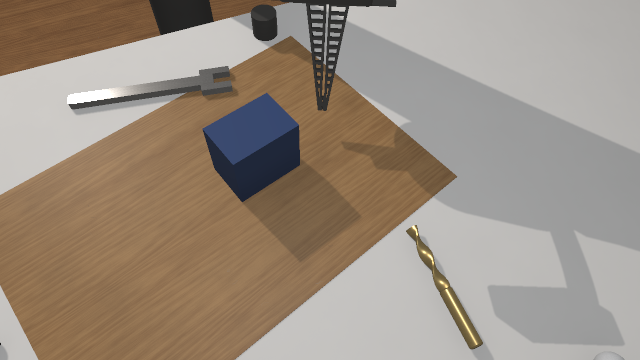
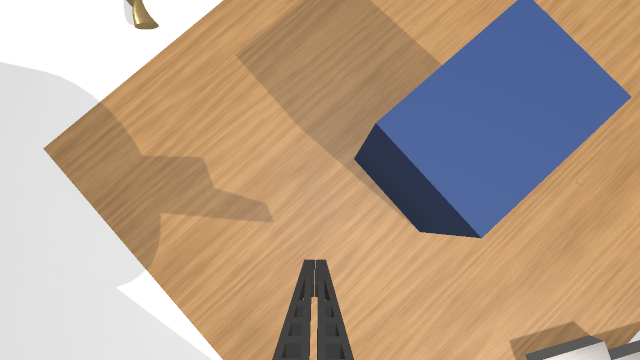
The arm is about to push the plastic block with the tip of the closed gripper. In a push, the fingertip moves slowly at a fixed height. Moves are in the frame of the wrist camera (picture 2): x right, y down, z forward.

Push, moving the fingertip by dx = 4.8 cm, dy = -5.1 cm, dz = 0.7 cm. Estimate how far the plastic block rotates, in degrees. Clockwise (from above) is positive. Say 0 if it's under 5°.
9

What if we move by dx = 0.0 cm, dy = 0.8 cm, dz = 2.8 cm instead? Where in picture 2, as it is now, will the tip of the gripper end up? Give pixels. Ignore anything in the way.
(315, 268)

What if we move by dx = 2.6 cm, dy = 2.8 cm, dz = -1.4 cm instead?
(382, 349)

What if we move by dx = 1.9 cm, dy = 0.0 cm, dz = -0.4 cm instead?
(360, 268)

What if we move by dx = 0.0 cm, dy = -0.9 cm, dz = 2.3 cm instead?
(315, 235)
